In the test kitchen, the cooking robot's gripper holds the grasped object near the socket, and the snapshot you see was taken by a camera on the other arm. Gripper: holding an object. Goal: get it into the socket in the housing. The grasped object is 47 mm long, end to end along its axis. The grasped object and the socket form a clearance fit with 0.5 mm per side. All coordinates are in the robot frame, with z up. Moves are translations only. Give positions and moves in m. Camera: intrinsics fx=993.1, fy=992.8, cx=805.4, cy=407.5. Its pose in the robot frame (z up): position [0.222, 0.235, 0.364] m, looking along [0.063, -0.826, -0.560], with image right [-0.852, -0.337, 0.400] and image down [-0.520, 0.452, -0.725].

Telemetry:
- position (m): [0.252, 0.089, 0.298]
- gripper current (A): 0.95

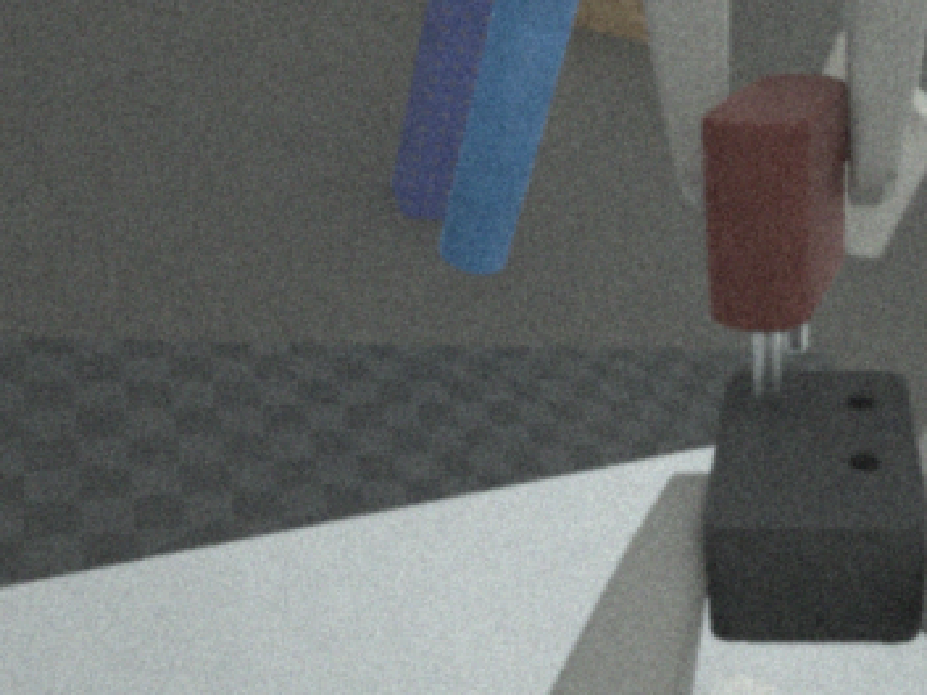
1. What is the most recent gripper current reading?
0.95 A
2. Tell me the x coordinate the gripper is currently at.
0.252 m
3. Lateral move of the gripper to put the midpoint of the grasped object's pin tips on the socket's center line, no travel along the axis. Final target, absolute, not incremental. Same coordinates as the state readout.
[0.235, 0.102, 0.306]
